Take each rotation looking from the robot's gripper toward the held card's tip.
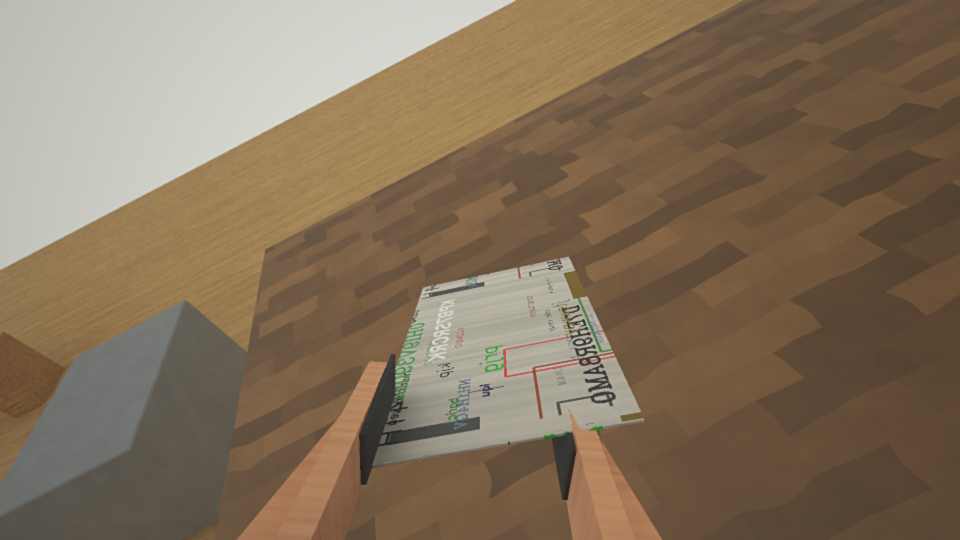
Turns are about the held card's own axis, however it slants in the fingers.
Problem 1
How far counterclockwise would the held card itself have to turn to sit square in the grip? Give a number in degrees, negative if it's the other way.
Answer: -17
